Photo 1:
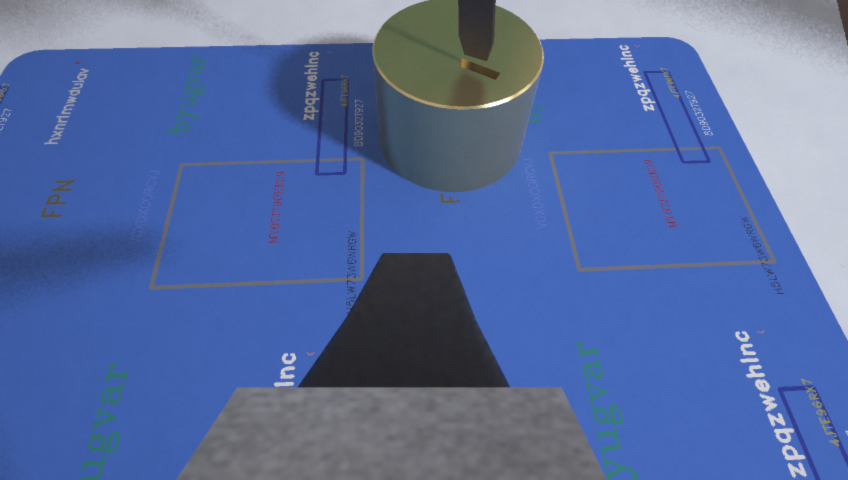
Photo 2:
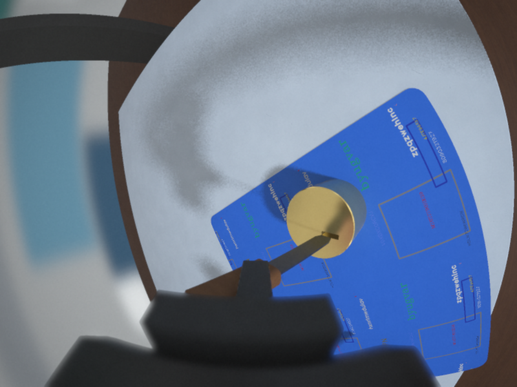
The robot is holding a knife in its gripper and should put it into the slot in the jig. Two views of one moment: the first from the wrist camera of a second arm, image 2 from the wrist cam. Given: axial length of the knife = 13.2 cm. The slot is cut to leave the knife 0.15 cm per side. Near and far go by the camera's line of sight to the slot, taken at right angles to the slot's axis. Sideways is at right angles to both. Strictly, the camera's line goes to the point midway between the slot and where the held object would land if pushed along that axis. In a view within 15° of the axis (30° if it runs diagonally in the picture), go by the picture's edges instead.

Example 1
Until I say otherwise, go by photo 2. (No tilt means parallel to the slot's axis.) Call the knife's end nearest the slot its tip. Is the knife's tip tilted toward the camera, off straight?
Yes.
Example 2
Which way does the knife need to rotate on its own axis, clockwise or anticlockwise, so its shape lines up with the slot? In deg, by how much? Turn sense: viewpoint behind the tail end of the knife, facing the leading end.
Anticlockwise, 3 degrees
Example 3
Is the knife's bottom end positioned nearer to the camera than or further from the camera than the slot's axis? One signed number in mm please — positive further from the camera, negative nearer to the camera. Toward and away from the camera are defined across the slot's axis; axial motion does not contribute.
1.0
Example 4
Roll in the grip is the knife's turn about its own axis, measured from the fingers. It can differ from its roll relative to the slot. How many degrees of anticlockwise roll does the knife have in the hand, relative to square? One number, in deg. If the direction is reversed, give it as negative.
-2
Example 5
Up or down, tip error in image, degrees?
Down 6°
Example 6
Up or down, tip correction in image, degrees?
Up 6°
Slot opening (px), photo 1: [478, 69]
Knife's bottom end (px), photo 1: [475, 57]
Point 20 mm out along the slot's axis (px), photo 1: [484, 25]
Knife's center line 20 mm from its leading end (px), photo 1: [476, 9]
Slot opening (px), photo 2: [330, 235]
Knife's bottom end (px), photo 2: [326, 236]
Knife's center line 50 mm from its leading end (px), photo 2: [293, 257]
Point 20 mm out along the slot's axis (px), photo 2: [321, 243]
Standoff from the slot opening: 5.0 mm
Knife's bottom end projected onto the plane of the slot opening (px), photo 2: [328, 235]
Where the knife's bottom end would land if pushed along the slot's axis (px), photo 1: [474, 67]
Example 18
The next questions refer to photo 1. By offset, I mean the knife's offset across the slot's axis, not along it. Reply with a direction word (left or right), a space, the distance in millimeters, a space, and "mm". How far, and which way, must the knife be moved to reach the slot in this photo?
right 1.7 mm
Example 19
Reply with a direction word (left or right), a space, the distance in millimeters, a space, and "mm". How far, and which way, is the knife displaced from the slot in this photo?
left 1.7 mm
